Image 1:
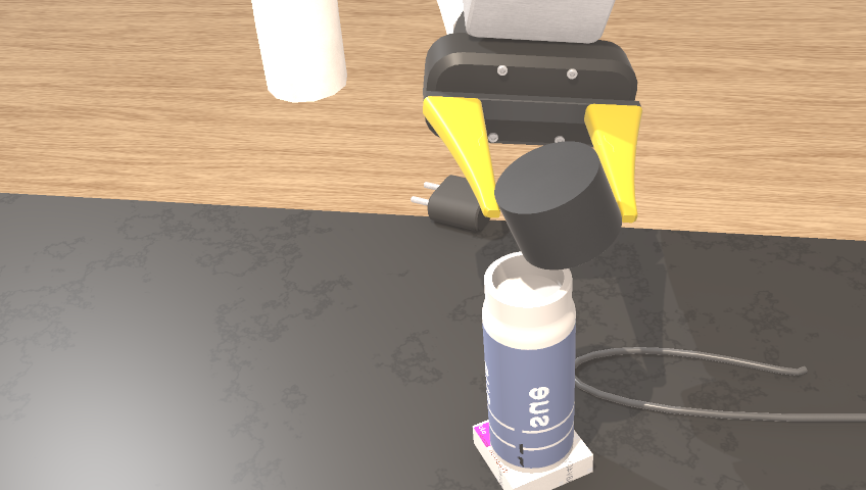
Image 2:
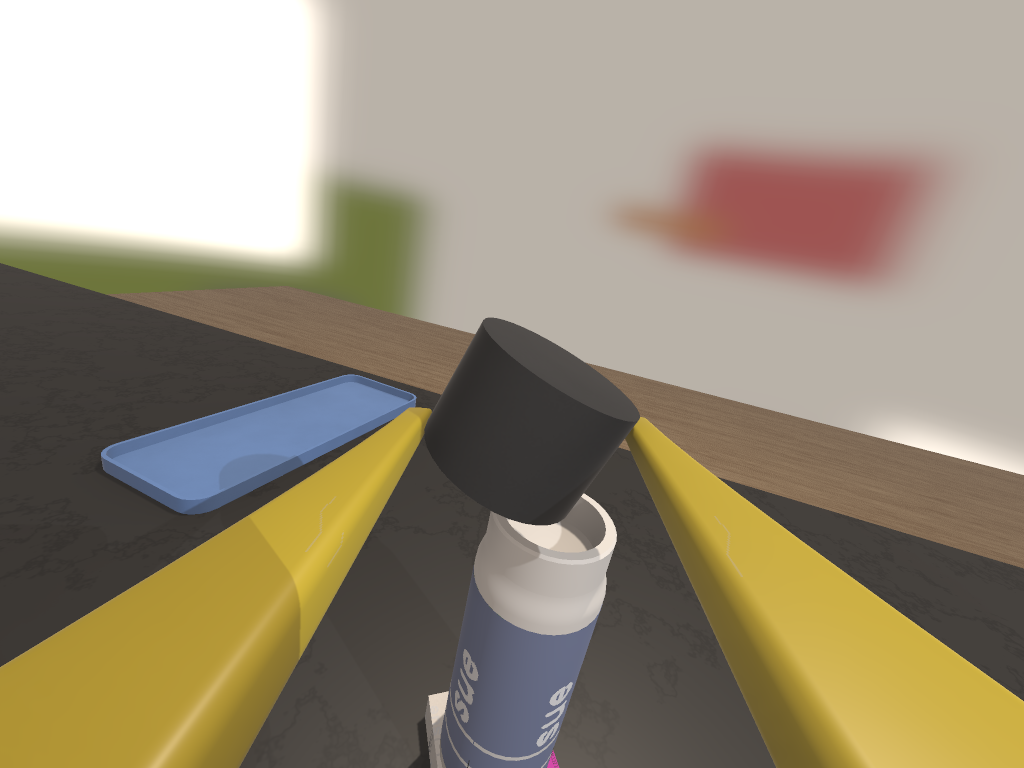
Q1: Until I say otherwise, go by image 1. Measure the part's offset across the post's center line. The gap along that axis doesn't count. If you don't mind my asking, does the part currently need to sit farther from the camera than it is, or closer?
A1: closer
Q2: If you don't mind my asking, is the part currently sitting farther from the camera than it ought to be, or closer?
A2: farther
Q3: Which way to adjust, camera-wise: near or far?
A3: Near.
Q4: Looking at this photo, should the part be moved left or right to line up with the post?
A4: It should be moved left.
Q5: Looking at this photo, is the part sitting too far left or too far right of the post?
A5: It's sitting too far right.
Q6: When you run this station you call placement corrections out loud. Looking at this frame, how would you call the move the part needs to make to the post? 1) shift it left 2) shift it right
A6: 1
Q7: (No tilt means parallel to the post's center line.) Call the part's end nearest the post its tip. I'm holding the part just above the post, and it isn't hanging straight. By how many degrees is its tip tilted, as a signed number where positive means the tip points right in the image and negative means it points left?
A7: 19.1°
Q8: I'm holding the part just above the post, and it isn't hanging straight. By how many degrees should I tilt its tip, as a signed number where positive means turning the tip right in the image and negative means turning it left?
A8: -19.1°
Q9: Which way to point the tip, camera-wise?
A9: Toward the camera.
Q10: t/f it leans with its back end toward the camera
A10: true
